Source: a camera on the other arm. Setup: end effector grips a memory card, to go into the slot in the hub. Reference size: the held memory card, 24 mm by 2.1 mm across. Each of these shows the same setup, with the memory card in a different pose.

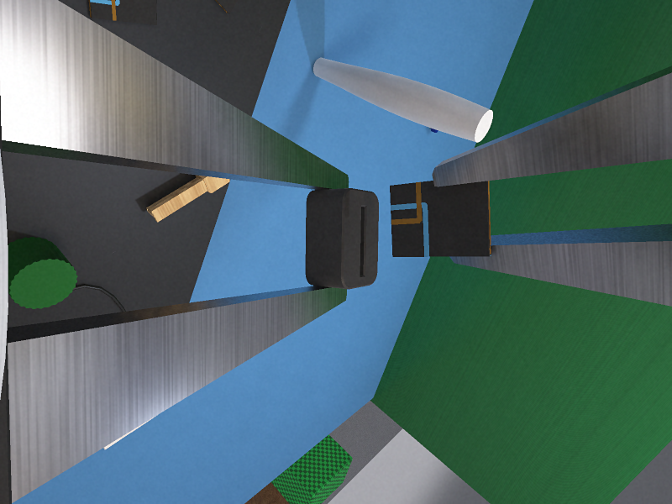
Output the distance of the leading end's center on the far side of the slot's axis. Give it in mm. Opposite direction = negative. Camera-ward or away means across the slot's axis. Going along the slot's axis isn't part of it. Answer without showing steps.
-0.7

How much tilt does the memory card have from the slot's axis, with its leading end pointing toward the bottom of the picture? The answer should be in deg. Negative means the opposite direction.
3

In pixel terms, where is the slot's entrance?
(363, 241)

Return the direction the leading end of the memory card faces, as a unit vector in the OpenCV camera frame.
[-0.81, 0.01, 0.58]

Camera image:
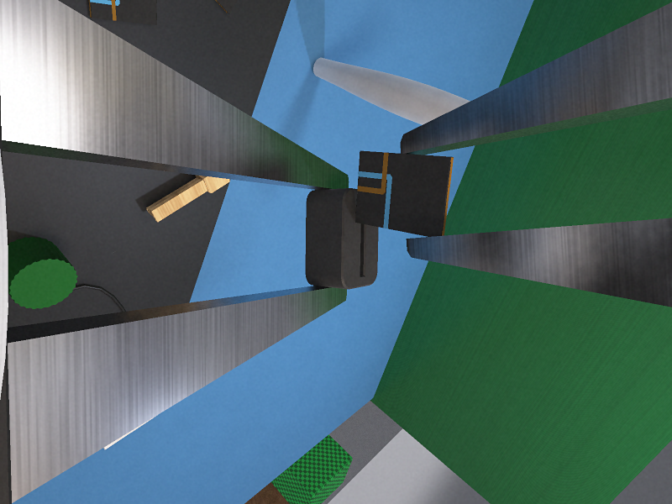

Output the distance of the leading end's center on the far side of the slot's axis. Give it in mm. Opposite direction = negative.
-6.0

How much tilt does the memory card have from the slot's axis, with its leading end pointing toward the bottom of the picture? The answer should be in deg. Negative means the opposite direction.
-9

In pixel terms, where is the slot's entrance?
(363, 241)

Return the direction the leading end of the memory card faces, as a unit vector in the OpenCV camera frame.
[-0.78, -0.20, 0.60]

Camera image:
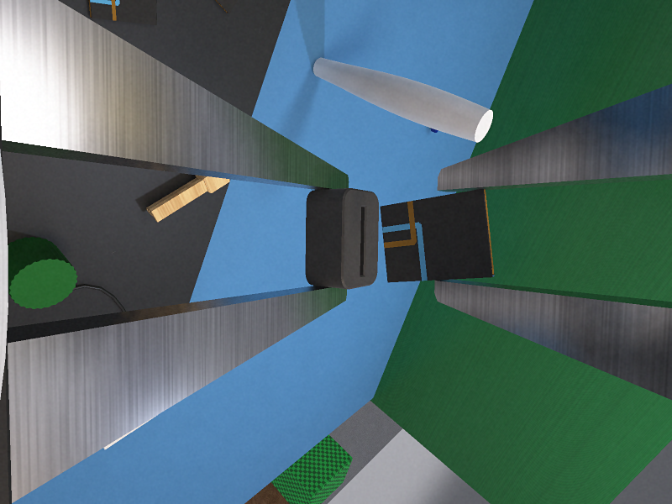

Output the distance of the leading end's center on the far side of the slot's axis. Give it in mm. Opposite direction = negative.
-11.0

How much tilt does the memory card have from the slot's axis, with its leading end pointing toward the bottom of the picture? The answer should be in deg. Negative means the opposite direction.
7

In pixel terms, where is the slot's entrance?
(363, 241)

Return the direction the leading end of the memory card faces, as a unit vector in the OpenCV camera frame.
[-0.81, 0.09, 0.58]

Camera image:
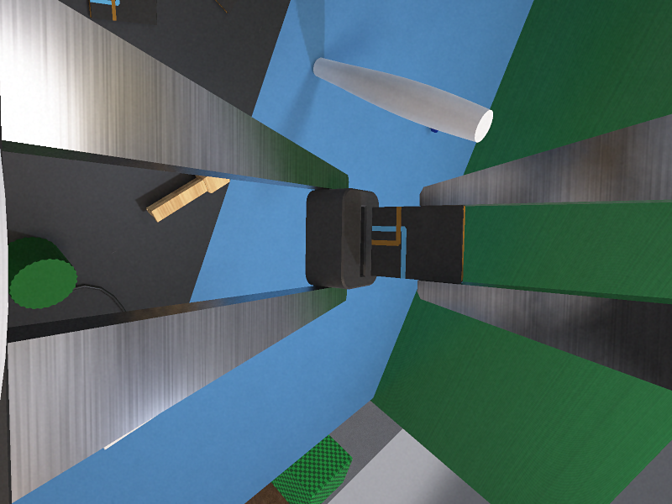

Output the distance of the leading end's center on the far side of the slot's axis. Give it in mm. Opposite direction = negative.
0.0

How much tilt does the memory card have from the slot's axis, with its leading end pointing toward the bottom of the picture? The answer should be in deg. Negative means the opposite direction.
0

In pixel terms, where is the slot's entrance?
(363, 241)

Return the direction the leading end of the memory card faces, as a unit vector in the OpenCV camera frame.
[-0.82, -0.04, 0.57]

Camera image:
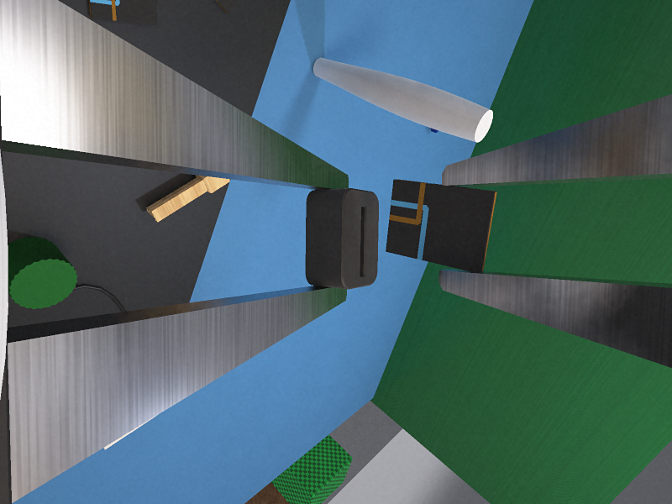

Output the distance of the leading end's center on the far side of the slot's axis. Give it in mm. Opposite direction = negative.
-4.5

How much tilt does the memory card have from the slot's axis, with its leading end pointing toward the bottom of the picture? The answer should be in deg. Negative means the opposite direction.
-9

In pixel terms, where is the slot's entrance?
(363, 241)

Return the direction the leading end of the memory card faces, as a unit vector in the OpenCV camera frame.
[-0.81, -0.21, 0.56]

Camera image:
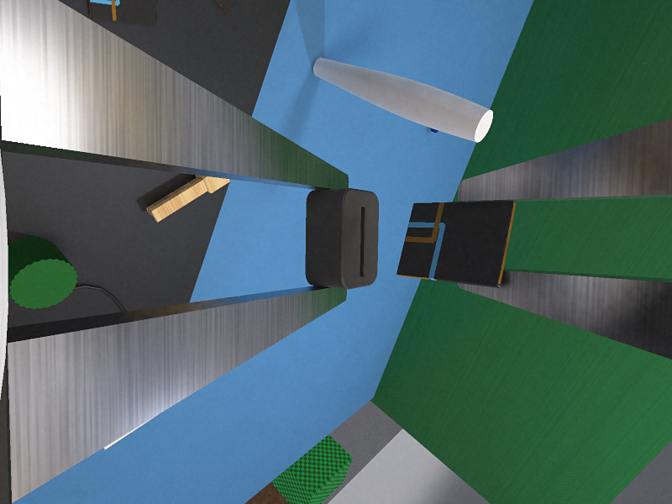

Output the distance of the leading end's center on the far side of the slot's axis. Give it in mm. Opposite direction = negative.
-5.4

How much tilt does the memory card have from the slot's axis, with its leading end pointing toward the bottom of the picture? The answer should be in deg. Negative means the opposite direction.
-1

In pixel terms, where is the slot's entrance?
(363, 241)

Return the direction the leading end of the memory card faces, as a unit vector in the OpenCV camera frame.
[-0.72, -0.06, 0.69]

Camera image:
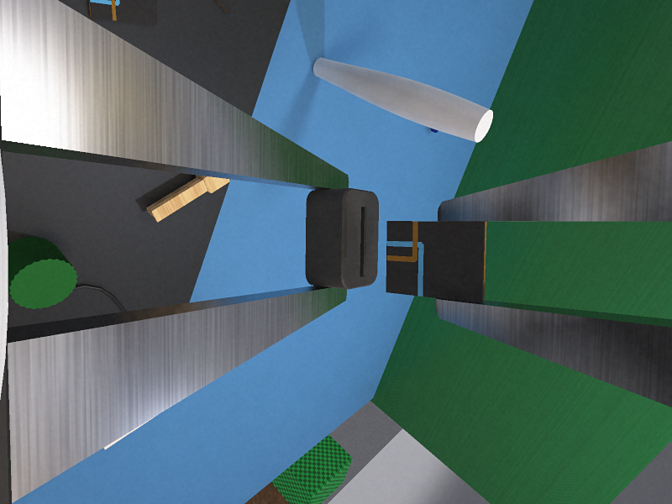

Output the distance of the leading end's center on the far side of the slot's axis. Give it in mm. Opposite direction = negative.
-2.2

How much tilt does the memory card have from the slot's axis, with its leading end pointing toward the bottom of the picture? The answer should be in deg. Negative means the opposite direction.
0

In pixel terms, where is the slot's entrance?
(363, 241)

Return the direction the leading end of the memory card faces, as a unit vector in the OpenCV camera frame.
[-0.82, -0.04, 0.57]

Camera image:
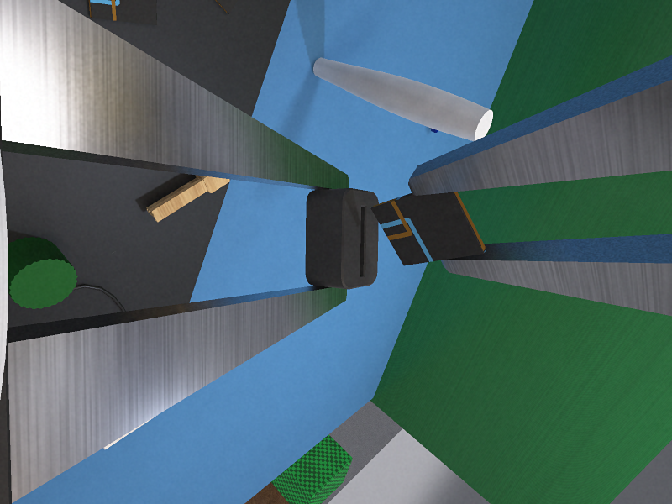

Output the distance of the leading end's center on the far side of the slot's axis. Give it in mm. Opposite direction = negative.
1.7

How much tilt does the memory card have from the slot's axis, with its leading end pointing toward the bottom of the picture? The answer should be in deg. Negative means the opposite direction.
11

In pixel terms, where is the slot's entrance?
(363, 241)

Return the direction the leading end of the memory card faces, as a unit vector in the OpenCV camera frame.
[-0.62, 0.14, 0.77]
